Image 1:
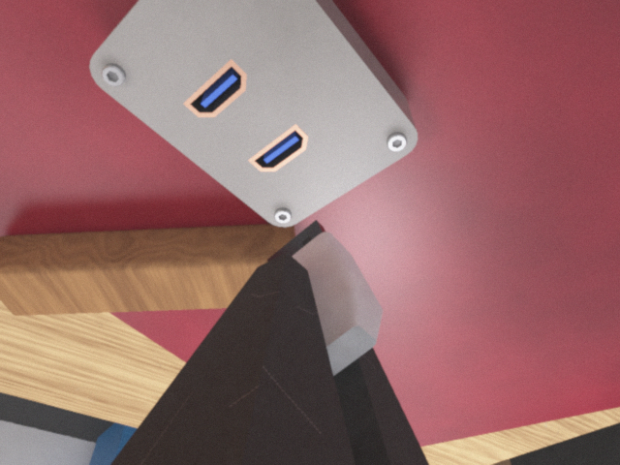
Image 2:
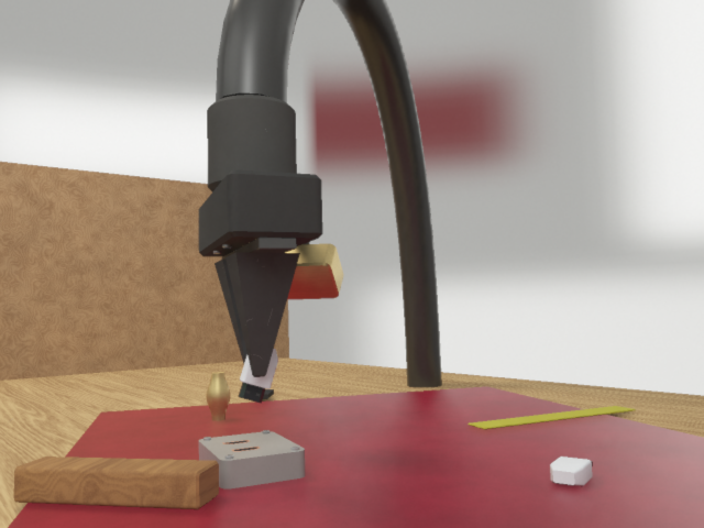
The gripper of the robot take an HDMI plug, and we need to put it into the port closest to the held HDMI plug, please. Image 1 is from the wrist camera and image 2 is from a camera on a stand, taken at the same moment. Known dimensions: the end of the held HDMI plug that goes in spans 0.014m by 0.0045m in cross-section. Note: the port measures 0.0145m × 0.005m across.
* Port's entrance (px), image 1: (280, 151)
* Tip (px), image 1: (297, 245)
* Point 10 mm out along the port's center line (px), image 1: (278, 175)
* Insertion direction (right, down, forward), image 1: [0.00, -0.70, 0.71]
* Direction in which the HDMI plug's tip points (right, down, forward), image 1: [-0.24, -0.51, 0.82]
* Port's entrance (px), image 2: (246, 449)
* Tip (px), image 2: (249, 400)
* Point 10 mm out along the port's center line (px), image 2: (246, 431)
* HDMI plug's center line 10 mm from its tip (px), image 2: (255, 383)
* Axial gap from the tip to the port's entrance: 29 mm
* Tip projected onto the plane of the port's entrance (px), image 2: (250, 451)
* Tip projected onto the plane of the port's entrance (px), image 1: (299, 165)

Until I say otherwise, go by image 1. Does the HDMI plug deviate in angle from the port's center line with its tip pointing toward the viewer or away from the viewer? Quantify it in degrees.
Away, 13.9°

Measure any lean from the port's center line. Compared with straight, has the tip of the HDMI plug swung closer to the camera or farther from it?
farther

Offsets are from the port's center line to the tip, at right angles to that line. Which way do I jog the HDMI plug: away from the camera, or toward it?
toward

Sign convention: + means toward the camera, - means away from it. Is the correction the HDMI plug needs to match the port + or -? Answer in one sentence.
The correction is +.

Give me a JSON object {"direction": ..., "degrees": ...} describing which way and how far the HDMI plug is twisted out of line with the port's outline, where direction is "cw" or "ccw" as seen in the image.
{"direction": "cw", "degrees": 4.0}

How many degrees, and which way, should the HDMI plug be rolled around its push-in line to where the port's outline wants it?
4.0° counterclockwise.

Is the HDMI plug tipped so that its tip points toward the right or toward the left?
Its tip points toward the left.

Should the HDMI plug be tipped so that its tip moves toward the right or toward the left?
Its tip should move toward the right.

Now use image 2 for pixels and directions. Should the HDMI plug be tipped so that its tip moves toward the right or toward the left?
Its tip should move toward the right.

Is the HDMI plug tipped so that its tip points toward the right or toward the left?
Its tip points toward the left.
